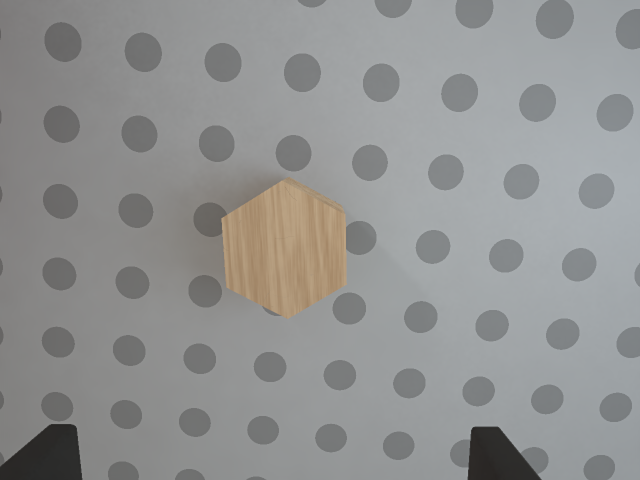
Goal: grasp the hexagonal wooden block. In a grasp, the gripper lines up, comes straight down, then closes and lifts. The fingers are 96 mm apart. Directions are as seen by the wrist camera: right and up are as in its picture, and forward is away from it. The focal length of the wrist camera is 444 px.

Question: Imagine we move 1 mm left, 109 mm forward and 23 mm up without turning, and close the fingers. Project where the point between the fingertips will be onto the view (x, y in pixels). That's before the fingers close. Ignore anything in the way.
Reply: (295, 305)

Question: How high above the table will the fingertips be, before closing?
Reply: 19 mm

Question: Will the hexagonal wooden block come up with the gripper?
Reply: No
